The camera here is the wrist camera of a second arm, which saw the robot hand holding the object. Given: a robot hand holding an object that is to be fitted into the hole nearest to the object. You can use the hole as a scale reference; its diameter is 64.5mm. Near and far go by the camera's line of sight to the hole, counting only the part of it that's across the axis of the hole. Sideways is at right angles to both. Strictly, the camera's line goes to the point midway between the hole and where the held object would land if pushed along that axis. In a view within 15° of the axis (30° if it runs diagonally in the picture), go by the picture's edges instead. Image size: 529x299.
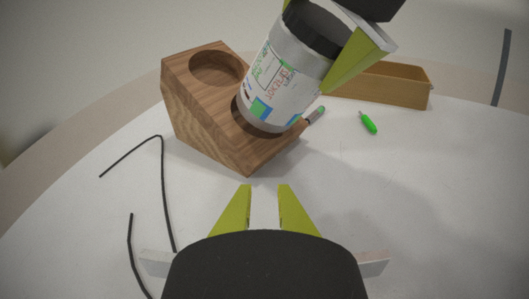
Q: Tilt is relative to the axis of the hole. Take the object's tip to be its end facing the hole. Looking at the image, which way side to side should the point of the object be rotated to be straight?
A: Right
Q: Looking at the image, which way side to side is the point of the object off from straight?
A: Left
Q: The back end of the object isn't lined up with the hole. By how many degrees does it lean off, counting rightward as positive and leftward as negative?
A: +4.0°
